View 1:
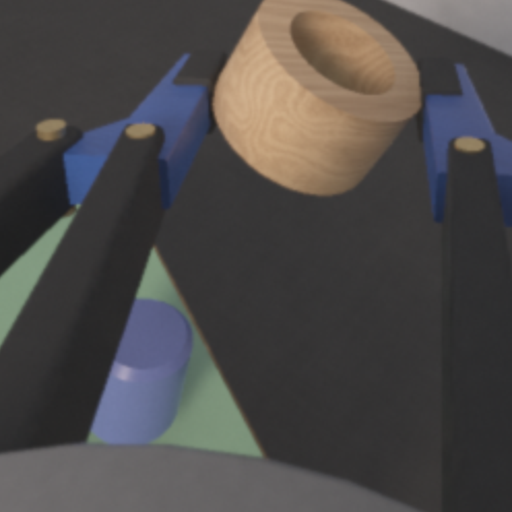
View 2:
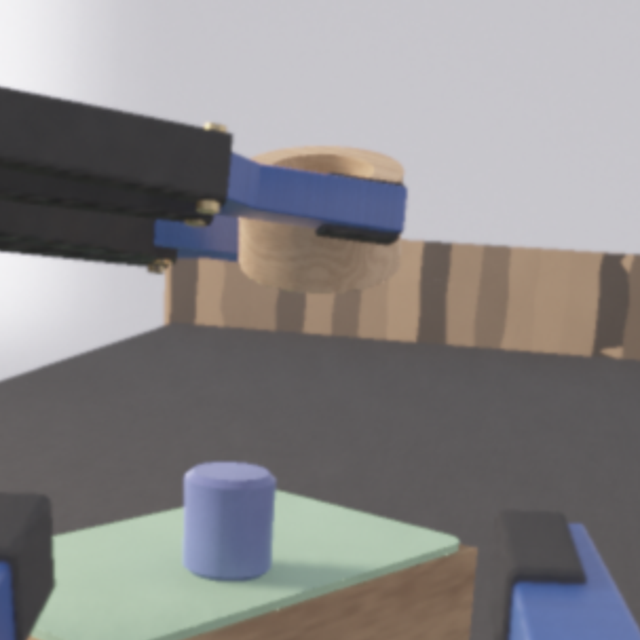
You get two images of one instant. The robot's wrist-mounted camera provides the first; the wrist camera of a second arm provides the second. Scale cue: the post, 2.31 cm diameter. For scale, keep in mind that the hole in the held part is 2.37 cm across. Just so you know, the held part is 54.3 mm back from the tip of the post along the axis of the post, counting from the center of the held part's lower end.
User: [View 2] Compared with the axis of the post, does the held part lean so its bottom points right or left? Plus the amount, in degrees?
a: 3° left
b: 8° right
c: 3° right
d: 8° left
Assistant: c
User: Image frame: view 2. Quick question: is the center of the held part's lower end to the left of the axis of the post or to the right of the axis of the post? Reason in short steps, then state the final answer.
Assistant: Bottom at [320, 263], post at [231, 471]
Gap along the axis ≈ 54.3 mm
Pushed straight on, it lands at [307, 491]
Its miss has a component of 76.8 px right
Scale that way ≈ 4.05 px/mm
Offset = 76.8 / 4.05 = 19.0 mm
So: right
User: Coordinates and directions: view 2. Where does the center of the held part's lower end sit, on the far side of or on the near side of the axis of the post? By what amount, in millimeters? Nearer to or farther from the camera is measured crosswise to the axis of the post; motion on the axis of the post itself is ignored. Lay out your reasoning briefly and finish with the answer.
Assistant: View 2: bottom at [320, 263], post at [231, 471]
View 1: bottom at [292, 124], post at [144, 332]
Let g be the gap along the axis, d the offset away from view 2's camera, and s the offset to the right in view 2
s ≈ 19.0 mm
In view 2 it looks 48.8 mm out along the axis: 0.97 g + 0.23 d - 0.01 s = 48.8
In view 1 it looks 23.1 mm across the axis (right is positive): -0.94 d + 0.35 s = 23.1
Solving: g = 54.7 mm, d = -17.5 mm
So: near side, 17.5 mm
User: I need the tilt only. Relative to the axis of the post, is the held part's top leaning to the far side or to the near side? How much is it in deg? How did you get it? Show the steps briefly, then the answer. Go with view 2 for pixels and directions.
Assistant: If it were straight, the held part would be seen about 86° from end-on
It's seen about 69° from end-on
Its top leans 86 - 69 = 17° to the near side, so its bottom points to the far side
So: near side, 17°
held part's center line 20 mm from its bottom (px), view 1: [338, 58]
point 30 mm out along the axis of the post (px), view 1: [161, 234]
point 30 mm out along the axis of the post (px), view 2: [236, 353]
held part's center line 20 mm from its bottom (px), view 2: [320, 178]
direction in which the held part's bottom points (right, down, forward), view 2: [0.02, 0.86, 0.51]
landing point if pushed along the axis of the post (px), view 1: [245, 303]
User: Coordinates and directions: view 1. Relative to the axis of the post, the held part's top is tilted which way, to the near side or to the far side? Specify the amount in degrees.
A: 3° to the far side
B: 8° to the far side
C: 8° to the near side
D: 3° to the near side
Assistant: C
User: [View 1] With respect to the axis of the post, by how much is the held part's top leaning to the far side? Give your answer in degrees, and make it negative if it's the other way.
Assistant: -8
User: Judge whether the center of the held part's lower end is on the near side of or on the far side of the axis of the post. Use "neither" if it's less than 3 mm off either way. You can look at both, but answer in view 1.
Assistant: far side
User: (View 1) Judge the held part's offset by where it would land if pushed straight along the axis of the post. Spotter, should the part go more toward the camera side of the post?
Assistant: Yes
